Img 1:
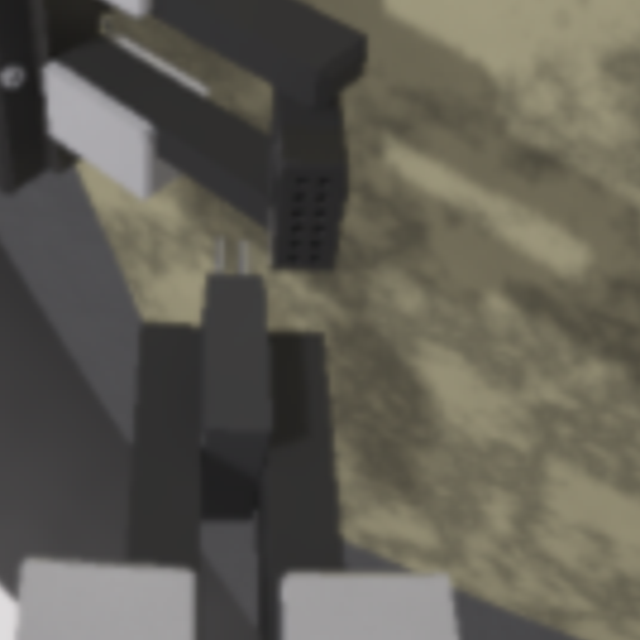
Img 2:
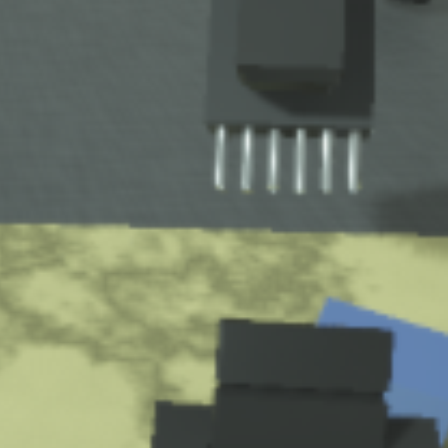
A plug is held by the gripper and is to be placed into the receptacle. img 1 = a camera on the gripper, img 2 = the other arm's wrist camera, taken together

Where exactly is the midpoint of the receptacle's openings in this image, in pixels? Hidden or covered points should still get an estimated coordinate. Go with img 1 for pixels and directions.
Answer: [308, 221]
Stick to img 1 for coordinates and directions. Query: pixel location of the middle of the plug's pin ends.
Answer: [227, 285]
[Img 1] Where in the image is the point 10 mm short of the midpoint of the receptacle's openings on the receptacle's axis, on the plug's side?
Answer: [312, 268]
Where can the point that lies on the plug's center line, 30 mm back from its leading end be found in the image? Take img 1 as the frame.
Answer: [229, 457]
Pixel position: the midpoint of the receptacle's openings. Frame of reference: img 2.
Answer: [304, 324]
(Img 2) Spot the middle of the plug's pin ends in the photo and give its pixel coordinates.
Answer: [286, 190]
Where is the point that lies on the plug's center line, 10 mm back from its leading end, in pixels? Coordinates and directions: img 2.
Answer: [289, 116]
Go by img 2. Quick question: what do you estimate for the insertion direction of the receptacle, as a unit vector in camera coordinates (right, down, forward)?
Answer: [-0.07, 0.99, -0.08]
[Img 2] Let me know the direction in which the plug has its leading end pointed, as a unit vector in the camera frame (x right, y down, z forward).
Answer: [-0.03, 1.00, -0.08]
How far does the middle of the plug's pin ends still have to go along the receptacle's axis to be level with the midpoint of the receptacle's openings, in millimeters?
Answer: 17.7 mm
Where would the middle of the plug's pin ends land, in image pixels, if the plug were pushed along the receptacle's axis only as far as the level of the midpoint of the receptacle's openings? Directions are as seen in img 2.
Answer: [277, 324]
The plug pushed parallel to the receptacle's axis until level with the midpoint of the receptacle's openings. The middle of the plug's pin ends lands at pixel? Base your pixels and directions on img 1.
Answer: [227, 199]
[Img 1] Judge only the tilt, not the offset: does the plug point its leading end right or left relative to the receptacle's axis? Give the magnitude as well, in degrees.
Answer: 0°
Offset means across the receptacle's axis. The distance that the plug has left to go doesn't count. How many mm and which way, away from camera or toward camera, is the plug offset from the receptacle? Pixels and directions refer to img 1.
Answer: 5.8 mm toward the camera.
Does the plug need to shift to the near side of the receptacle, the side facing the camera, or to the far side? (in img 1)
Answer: far
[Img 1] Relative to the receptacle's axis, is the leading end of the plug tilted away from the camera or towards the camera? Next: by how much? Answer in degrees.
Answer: away, 2°
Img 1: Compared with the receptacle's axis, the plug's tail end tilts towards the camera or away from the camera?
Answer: towards
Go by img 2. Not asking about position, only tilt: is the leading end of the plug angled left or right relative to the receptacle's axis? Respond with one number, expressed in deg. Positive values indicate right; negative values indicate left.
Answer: 2
